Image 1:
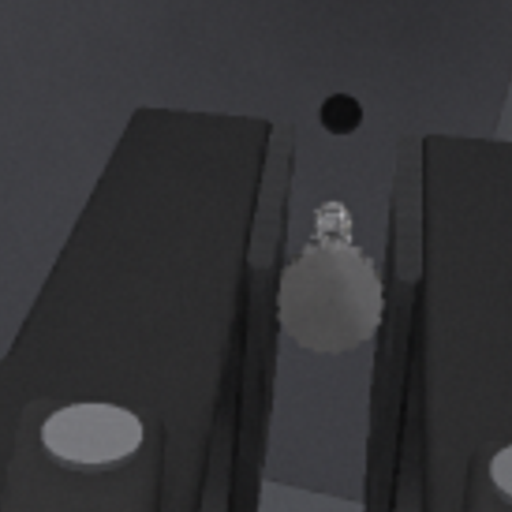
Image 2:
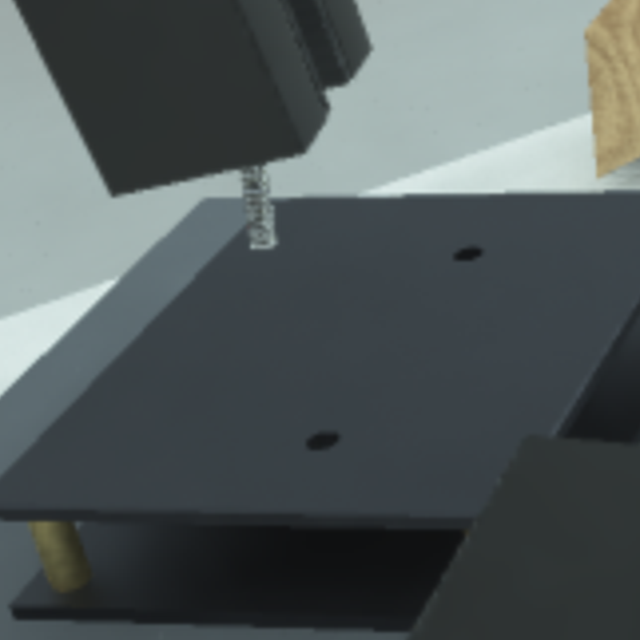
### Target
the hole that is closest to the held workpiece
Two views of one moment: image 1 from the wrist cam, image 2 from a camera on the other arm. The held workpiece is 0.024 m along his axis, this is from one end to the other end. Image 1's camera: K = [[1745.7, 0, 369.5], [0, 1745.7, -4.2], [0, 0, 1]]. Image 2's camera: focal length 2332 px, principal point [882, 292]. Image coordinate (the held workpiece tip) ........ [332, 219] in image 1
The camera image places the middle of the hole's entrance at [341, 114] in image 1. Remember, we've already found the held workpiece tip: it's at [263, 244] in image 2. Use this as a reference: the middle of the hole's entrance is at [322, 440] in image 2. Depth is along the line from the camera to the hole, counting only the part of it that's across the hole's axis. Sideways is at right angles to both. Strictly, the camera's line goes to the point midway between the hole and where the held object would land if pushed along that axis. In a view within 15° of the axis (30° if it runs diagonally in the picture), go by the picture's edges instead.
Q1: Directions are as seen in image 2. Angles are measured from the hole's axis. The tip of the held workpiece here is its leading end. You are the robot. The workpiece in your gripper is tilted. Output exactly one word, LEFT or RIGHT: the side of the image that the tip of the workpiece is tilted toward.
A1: LEFT
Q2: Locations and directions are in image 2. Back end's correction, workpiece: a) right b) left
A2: b
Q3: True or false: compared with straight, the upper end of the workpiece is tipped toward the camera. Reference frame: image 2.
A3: True
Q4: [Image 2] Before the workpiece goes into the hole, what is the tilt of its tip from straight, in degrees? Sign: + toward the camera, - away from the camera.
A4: -4°
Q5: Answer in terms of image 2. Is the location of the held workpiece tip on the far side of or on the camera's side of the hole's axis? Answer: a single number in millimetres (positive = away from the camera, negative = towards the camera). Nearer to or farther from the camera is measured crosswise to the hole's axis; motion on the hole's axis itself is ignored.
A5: 0
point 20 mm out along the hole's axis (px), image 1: [335, 188]
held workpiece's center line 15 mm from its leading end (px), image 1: [331, 268]
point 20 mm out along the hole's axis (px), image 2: [279, 295]
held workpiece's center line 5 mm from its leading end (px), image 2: [258, 205]
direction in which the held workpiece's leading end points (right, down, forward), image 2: [-0.01, 0.87, 0.49]
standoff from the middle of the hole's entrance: 27 mm
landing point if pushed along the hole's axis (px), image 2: [321, 441]
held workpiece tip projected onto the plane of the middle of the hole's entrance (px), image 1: [340, 116]
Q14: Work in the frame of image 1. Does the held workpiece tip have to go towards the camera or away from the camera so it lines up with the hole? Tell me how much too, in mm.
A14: 0 mm
